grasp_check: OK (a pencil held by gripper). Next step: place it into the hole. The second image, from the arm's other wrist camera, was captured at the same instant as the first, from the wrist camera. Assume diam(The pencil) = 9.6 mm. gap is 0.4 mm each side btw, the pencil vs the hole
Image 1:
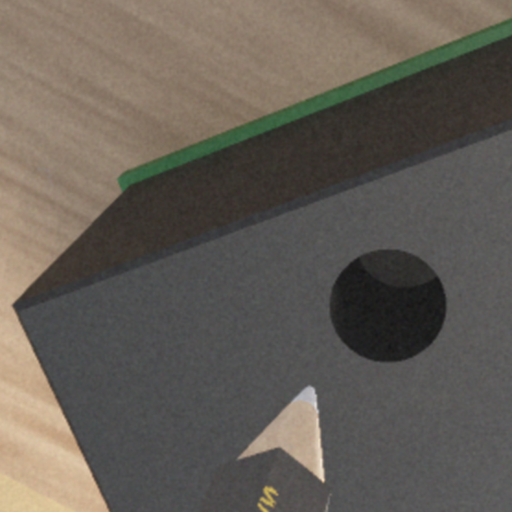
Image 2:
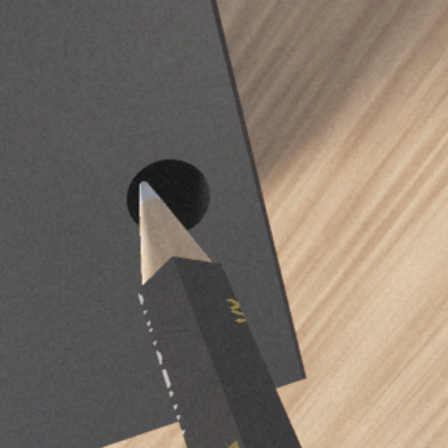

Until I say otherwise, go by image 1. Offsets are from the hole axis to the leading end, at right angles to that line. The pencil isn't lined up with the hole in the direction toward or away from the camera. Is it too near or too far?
Too far
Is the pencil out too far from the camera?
Yes
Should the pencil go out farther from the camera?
No
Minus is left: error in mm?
-4 mm
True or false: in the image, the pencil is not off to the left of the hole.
False
